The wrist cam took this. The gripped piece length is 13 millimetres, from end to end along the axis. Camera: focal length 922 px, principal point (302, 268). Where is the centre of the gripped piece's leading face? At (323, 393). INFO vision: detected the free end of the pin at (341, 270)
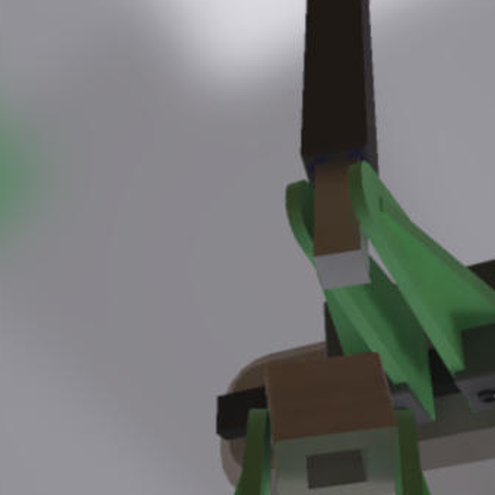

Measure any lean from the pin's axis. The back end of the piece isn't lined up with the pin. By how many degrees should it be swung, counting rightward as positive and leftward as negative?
-9°
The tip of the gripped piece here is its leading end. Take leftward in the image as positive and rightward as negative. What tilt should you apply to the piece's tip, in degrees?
-9°
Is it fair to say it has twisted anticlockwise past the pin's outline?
No
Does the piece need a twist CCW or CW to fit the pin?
It needs a 12° twist CCW.
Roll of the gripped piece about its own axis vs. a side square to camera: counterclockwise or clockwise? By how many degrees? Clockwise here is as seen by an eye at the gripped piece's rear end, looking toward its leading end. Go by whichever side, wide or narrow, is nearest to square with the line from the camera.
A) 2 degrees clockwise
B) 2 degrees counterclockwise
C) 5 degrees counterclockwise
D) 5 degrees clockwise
D
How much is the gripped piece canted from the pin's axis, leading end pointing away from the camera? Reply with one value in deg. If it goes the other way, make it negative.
1
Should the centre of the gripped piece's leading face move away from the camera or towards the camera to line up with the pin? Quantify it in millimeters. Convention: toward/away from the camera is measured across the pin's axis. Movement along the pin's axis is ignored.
Towards, 2.7 mm
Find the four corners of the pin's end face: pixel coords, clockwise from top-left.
(313, 257), (360, 249), (369, 282), (323, 289)
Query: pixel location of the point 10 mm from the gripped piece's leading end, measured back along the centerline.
(334, 453)
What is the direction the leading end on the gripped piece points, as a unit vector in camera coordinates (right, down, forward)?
[-0.13, -0.69, 0.71]
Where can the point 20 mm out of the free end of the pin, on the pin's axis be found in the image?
(343, 373)
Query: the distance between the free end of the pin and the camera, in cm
14.2 cm
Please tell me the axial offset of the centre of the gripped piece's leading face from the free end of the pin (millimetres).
21.5 mm
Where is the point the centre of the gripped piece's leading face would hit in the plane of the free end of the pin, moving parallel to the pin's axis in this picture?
(324, 282)
